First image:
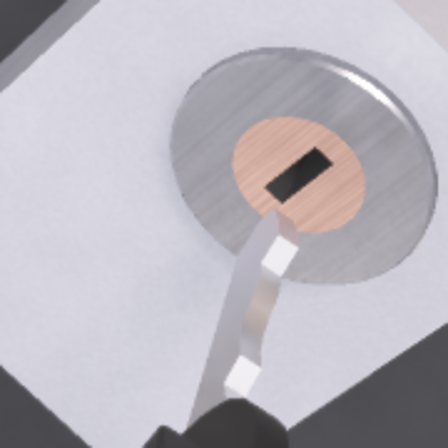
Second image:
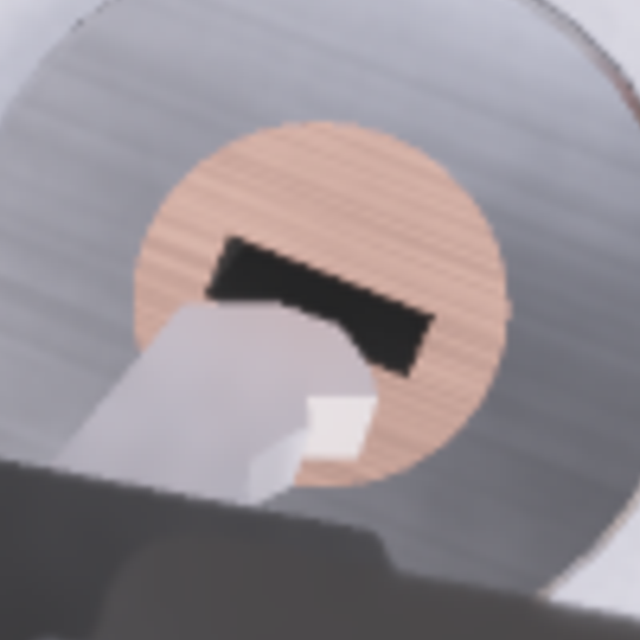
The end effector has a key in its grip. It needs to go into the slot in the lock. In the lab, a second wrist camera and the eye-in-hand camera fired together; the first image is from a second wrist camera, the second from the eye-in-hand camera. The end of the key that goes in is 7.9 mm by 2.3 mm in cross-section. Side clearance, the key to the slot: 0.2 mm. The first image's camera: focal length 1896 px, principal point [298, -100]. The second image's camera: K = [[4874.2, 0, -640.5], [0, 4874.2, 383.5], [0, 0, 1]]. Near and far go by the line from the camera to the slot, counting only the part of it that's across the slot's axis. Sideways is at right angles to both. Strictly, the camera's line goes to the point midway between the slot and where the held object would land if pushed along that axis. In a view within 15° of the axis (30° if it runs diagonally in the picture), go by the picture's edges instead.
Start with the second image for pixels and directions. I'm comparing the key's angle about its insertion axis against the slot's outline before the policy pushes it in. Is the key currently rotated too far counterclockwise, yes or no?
Yes.

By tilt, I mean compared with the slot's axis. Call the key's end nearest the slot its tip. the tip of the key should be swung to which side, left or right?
left

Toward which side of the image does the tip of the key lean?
Right

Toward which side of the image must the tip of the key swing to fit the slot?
Left

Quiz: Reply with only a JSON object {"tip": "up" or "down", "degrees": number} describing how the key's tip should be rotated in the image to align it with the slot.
{"tip": "down", "degrees": 8}

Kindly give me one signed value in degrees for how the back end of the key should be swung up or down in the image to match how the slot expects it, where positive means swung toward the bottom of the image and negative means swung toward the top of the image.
-8°

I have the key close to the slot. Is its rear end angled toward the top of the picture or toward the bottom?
Bottom
